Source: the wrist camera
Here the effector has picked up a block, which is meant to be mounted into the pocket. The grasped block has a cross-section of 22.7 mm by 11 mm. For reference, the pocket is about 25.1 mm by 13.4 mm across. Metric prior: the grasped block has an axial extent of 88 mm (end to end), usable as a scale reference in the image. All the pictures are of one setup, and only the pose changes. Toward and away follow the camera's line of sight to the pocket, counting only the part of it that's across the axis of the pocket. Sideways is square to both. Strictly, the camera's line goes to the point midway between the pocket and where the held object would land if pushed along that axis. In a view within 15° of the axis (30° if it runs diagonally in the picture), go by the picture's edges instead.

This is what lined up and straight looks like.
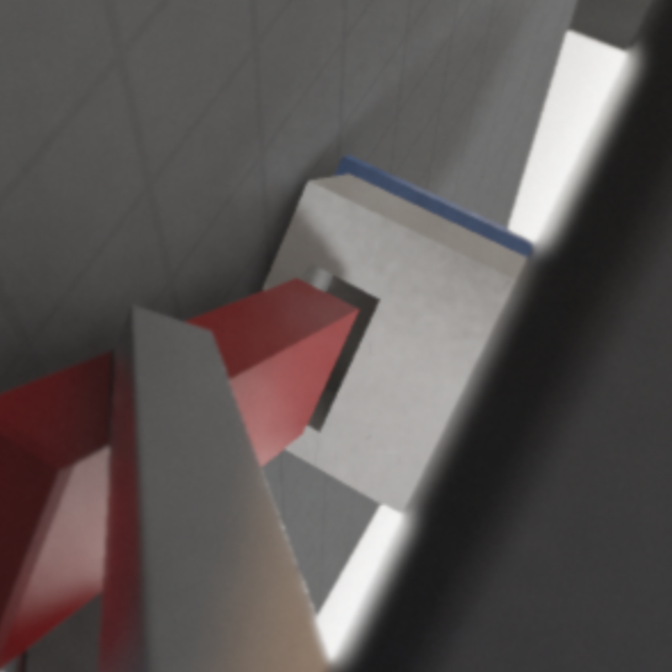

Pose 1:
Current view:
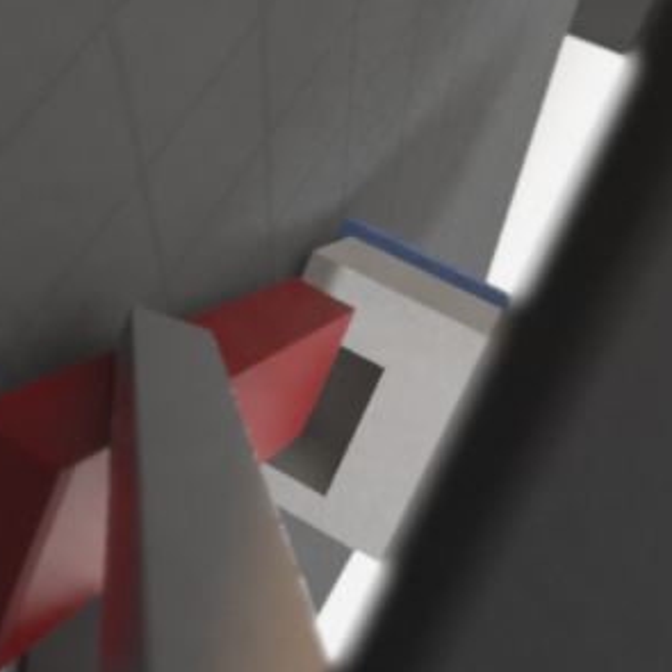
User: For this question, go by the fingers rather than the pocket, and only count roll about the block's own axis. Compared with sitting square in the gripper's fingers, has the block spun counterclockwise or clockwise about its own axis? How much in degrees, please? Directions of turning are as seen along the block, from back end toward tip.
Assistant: 0°

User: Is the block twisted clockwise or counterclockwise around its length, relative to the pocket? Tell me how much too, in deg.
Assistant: 0°

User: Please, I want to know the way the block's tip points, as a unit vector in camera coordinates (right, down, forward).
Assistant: [0.40, -0.10, 0.91]

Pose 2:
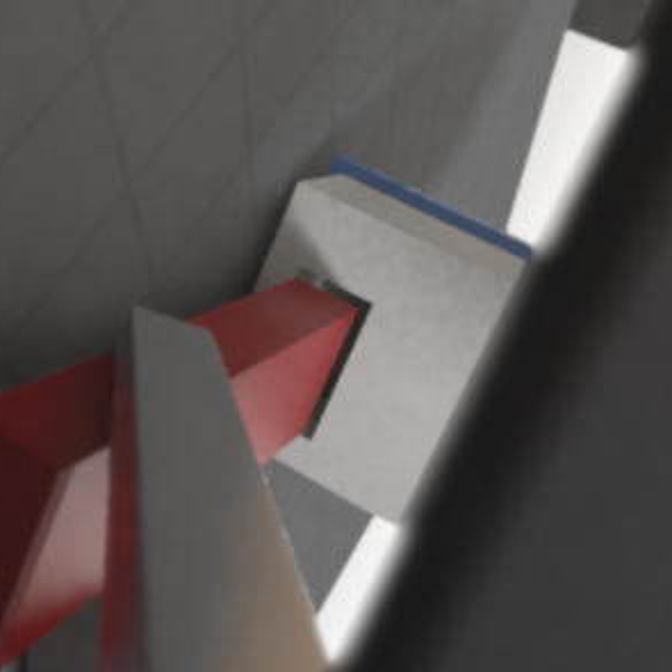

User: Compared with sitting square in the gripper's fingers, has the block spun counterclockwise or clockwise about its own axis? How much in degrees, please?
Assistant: 0°

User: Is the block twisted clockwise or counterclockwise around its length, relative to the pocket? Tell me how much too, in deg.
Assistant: 0°

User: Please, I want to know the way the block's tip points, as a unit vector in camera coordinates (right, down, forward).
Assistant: [0.40, -0.10, 0.91]

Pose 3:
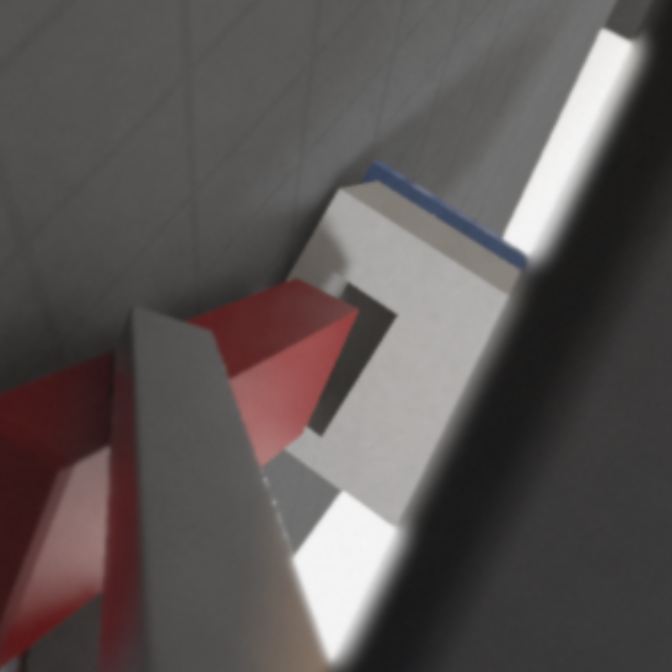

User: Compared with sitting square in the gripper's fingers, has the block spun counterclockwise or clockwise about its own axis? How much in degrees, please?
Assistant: 0°

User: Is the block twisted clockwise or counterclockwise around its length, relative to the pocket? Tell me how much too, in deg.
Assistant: 7° counterclockwise

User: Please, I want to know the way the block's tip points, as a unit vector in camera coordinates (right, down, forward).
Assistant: [0.41, -0.10, 0.91]

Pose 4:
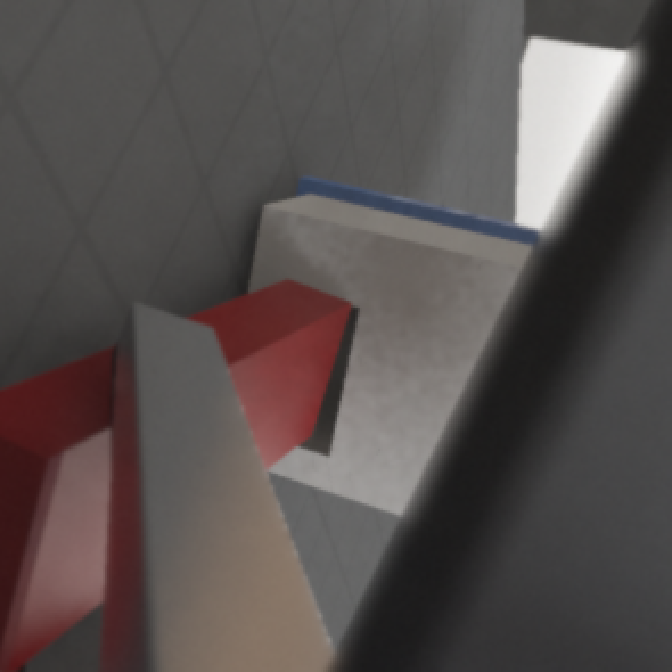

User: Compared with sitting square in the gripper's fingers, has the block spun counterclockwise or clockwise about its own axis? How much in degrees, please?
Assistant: 7° counterclockwise

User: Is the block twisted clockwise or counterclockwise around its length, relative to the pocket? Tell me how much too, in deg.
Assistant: 5° clockwise

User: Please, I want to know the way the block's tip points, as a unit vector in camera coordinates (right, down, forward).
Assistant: [0.41, -0.10, 0.91]

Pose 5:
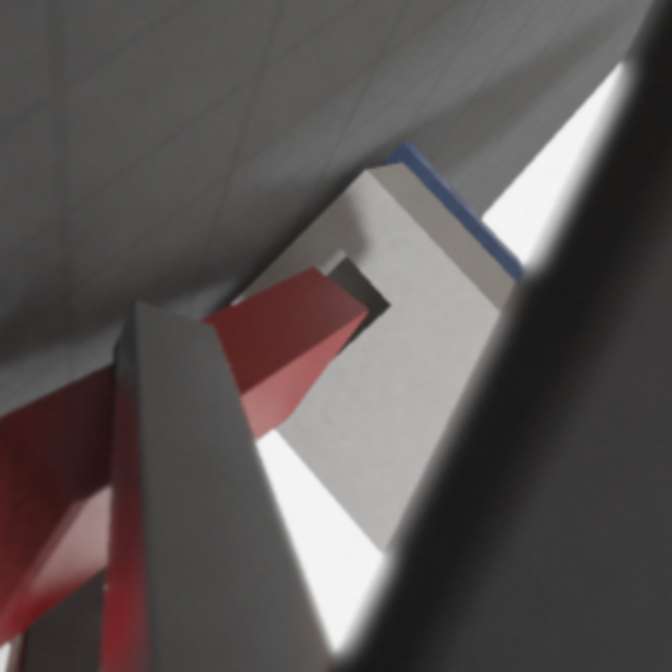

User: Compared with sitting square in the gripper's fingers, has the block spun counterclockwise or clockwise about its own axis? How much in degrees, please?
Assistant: 12° clockwise

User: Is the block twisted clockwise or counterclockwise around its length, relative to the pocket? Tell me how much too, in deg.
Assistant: 10° counterclockwise

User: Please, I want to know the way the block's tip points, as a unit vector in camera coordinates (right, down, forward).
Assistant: [0.41, -0.13, 0.90]

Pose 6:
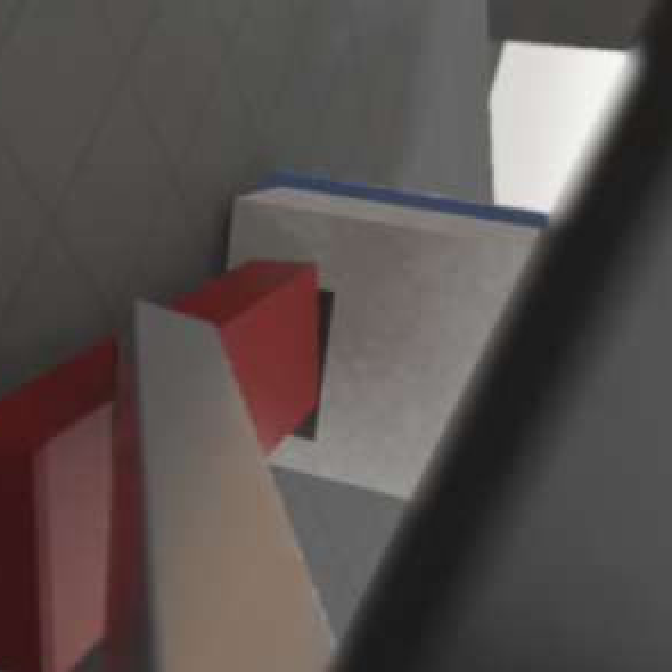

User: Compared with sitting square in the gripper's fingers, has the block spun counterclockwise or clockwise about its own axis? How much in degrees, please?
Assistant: 23° counterclockwise

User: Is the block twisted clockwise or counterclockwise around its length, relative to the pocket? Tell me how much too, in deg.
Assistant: 7° counterclockwise

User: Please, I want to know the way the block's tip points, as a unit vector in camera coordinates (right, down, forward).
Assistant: [0.36, -0.16, 0.92]

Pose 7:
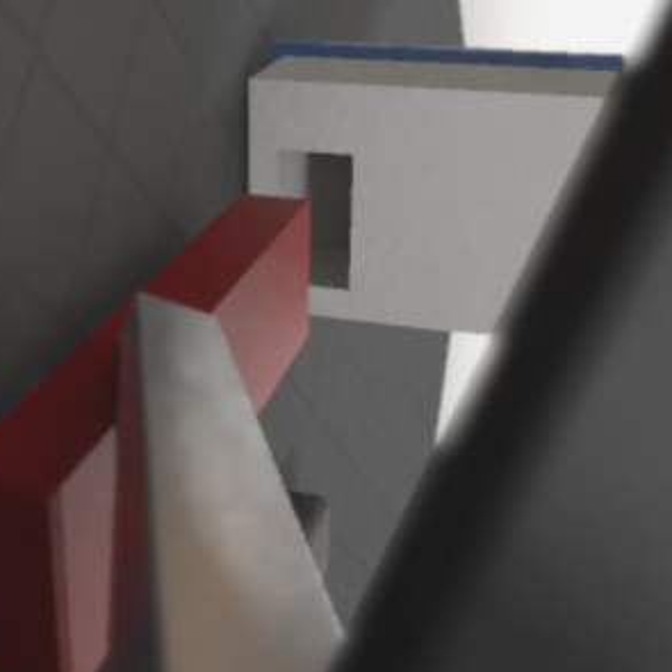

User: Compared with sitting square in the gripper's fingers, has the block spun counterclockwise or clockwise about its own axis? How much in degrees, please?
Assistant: 20° counterclockwise

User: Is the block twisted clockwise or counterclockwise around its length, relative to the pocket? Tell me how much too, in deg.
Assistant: 0°

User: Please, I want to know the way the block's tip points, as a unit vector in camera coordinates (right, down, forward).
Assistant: [0.33, -0.32, 0.89]
